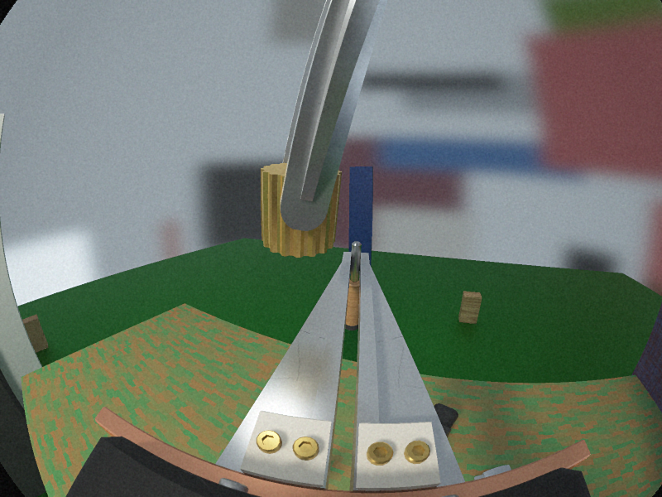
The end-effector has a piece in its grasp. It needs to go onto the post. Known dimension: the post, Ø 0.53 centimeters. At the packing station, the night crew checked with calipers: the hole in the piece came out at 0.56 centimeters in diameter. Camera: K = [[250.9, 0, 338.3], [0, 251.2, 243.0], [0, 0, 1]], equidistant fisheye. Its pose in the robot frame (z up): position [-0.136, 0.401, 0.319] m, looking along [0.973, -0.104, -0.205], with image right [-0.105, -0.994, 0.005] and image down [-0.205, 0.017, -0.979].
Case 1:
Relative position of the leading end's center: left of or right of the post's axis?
Left
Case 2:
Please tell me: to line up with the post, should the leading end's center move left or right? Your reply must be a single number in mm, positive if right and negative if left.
24.3
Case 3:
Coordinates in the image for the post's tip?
x=356, y=242
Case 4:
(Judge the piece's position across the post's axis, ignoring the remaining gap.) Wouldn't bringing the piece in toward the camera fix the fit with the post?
No
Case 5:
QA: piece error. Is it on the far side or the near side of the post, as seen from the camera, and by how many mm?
Near side, 49.2 mm
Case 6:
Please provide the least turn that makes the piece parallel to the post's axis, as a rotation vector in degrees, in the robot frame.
[-4, 5, -1]
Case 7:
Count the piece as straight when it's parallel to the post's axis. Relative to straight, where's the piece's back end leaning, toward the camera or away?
It's leaning toward the camera.
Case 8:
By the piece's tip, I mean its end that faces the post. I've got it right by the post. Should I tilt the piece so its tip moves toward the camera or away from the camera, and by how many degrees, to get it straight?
Tip toward the camera, 4°
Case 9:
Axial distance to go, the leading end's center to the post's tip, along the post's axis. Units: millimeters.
20.6 mm
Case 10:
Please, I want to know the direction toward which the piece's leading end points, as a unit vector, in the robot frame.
[0.26, 0.06, -0.96]
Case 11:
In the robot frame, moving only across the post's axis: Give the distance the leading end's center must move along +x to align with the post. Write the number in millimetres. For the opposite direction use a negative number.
45.9
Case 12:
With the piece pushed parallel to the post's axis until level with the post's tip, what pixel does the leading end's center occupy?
x=300, y=291
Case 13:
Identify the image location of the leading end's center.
x=298, y=239
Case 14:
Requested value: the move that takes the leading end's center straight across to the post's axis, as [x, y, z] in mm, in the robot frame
[45.9, -28.8, 8.5]
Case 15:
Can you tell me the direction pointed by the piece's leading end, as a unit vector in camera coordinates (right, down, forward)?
[-0.10, 0.89, 0.45]
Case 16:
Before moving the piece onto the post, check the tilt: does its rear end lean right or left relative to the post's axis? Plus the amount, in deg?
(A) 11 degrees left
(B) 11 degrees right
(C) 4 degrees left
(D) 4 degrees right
D
